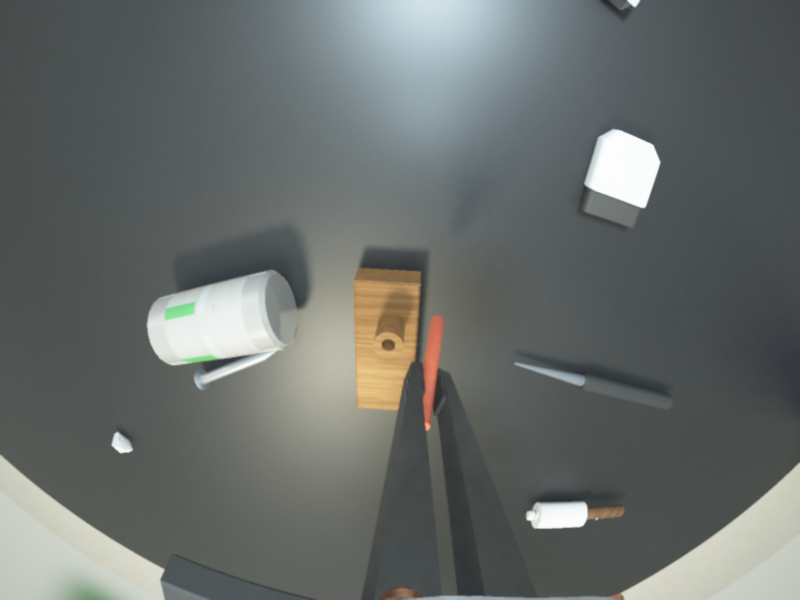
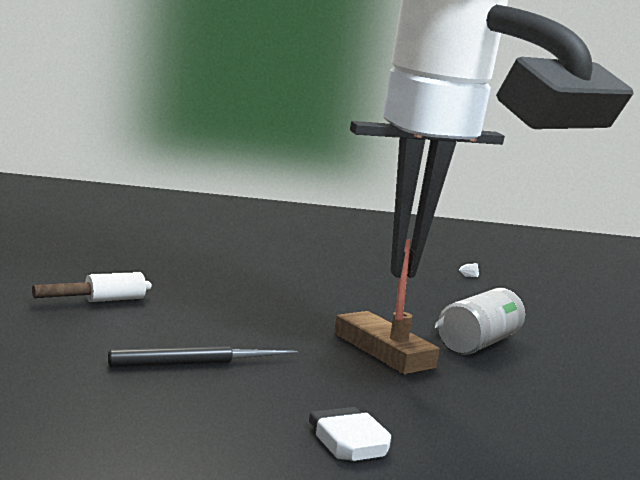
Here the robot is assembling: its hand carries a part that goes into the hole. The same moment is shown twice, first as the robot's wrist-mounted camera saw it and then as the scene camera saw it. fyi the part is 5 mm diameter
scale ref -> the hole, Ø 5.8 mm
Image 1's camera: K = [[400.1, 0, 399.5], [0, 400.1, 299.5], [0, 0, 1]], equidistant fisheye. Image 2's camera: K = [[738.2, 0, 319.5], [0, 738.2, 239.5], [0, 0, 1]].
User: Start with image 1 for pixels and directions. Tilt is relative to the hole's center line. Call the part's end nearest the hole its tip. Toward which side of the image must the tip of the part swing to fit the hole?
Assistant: Left
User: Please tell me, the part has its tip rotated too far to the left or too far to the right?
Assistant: Too far to the right.
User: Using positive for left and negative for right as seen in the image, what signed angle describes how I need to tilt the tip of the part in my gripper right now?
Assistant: 5.6°
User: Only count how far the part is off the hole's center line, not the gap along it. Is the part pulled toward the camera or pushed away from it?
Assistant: pulled
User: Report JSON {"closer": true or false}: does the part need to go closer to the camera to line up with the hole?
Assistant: {"closer": false}
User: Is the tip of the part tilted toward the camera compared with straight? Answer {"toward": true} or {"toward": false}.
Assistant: {"toward": true}
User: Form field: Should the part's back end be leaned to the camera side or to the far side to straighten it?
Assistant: The back end should be leaned 10.2° to the camera side.
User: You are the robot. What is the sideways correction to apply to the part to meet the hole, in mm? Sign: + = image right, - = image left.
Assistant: -19.3 mm
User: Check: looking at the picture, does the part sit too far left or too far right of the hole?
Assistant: Too far right
